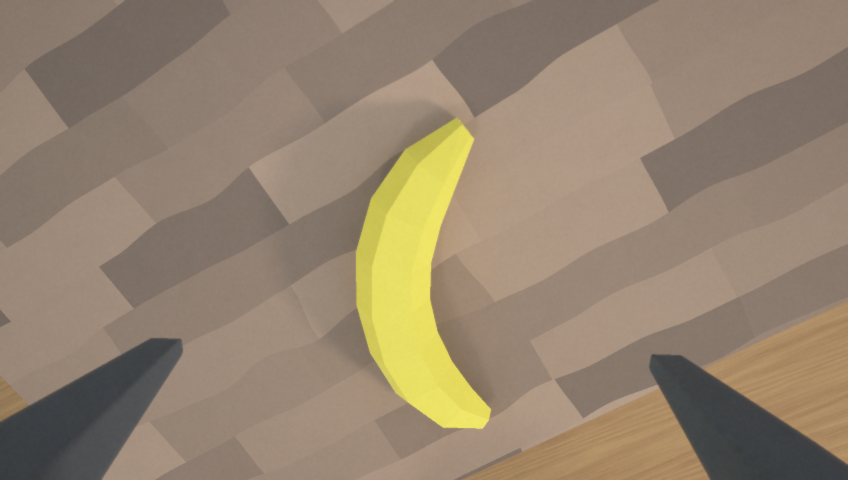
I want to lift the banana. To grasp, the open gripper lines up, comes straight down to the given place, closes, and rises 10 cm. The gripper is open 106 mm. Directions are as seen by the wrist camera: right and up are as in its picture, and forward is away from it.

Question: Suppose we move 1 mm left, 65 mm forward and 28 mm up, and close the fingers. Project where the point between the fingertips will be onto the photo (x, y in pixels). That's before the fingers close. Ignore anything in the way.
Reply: (417, 231)

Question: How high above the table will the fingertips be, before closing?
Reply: 28 mm

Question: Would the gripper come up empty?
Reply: Yes.

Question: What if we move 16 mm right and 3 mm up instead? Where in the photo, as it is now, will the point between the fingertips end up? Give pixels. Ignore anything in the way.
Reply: (489, 342)

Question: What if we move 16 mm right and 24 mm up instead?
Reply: (486, 245)

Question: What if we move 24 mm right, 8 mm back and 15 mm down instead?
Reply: (530, 430)

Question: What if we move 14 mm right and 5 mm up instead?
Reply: (479, 333)
